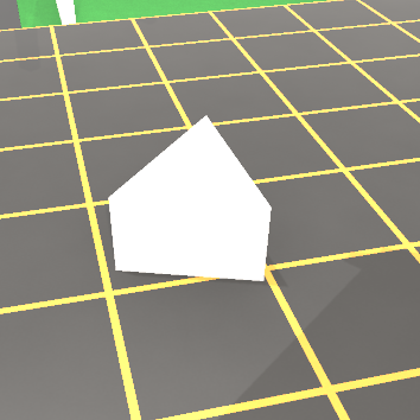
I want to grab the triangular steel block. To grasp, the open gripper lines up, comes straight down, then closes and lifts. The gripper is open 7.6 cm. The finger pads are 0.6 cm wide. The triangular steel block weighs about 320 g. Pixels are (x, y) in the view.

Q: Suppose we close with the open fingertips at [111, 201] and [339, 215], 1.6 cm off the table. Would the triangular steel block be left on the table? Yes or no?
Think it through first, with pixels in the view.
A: Way in: clear.
The fingers overlap it by 1.3 cm from their tips.
Width at the pads: 3.7 cm
Once gripped, the pads press on it about 25° from head-on.
Weight: about 320 g
Center of mass: [195, 206], 0.2 cm horizontally from the middle of where it's gripped
The pads can hold that.
Answer: No
